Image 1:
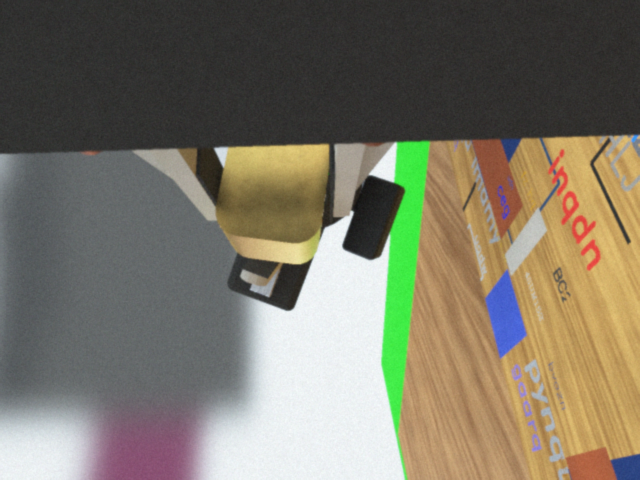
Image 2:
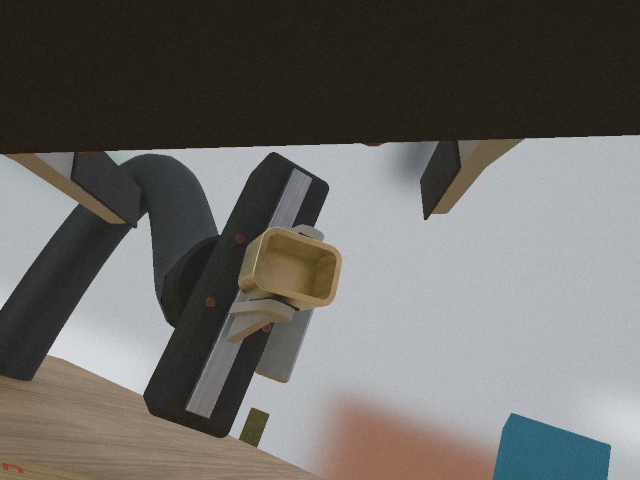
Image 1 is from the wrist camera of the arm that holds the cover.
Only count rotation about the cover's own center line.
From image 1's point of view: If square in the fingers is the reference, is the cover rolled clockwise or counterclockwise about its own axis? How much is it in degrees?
9.0° clockwise
